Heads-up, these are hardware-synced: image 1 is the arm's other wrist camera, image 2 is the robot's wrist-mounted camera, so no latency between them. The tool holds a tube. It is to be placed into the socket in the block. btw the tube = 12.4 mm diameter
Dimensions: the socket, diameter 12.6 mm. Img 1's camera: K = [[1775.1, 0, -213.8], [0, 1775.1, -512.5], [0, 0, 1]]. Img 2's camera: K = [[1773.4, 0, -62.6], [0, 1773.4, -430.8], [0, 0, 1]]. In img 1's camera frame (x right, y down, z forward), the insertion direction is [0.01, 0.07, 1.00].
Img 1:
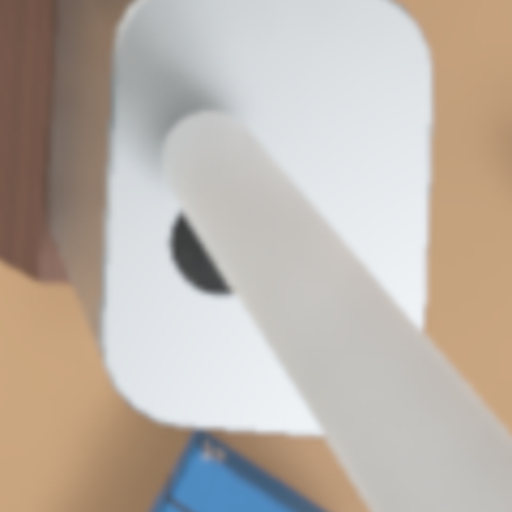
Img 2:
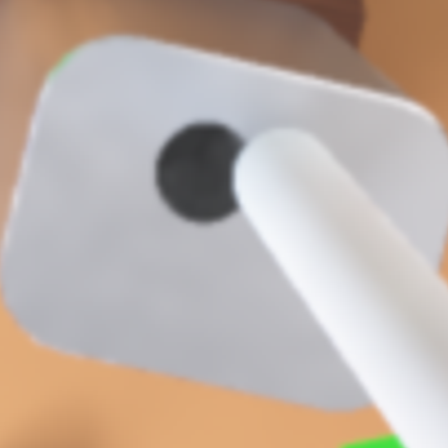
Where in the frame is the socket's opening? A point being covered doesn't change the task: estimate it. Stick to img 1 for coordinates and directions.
[220, 243]
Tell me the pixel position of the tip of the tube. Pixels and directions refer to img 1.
[211, 162]
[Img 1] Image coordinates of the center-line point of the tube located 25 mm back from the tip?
[263, 232]
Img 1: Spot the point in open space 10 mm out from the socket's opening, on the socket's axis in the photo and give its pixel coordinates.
[240, 274]
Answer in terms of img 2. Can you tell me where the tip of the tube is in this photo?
[284, 178]
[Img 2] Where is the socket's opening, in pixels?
[205, 172]
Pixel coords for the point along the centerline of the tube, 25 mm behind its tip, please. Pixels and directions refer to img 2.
[345, 257]
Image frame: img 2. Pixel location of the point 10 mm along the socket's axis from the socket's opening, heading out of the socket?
[224, 201]
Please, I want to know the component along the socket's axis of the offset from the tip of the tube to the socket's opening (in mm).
0 mm
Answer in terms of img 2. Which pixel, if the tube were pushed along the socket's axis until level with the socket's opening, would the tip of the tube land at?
[283, 178]
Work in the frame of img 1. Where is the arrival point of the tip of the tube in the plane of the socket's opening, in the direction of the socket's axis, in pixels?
[211, 161]
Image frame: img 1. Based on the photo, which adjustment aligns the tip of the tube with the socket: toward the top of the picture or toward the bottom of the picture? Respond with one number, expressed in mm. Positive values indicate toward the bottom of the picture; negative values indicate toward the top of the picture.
10
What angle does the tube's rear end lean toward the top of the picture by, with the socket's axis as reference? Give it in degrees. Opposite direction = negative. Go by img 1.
0.0
